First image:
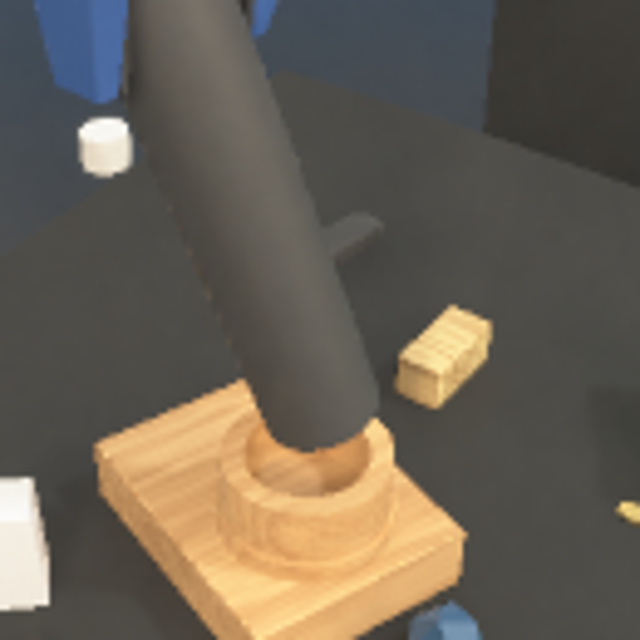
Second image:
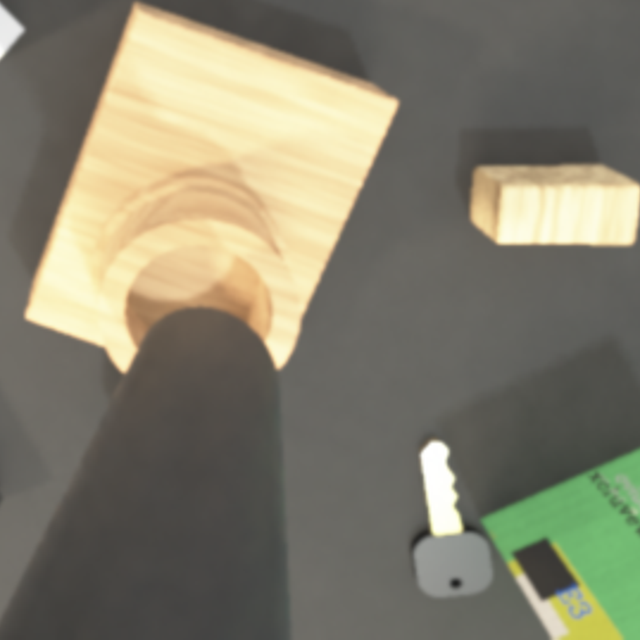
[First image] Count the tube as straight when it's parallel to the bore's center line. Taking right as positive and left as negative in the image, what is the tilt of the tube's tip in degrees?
16.9°

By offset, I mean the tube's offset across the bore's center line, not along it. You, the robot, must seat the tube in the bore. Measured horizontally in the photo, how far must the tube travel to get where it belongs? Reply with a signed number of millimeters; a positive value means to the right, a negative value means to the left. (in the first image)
-3.8 mm

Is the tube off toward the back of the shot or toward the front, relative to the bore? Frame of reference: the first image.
Toward the front

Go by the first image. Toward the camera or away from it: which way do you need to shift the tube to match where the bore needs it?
Away

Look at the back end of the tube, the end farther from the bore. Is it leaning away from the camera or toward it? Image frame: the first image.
Toward it

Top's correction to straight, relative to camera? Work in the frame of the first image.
1.8° away from the camera.

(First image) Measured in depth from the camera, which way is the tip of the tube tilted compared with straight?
Away from the camera
